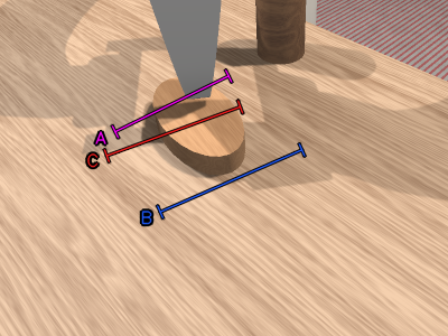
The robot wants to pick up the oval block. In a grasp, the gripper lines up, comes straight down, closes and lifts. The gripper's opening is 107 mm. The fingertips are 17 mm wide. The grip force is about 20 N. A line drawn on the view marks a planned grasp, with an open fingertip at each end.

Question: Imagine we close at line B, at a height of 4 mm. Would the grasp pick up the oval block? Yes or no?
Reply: No
